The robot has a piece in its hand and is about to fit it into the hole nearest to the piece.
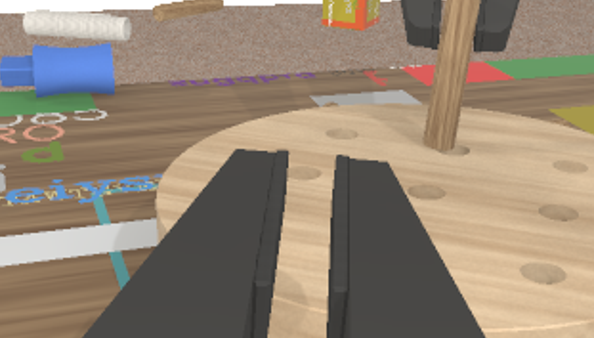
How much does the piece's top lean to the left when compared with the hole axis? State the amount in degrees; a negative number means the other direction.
-5

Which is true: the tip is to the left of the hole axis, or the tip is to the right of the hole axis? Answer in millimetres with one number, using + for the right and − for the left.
-4.1

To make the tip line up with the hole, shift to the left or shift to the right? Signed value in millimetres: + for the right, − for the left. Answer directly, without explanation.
4.1

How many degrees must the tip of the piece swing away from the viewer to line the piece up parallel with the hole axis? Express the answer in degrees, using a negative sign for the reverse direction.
3
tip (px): (438, 145)
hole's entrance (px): (452, 149)
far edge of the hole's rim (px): (453, 143)
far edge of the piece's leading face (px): (438, 140)
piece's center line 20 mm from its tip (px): (450, 74)
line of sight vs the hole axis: 70°
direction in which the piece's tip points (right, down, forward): [-0.14, 0.93, 0.34]

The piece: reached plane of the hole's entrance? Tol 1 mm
yes
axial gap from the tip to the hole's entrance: 0.5 mm
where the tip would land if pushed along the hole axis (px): (438, 146)
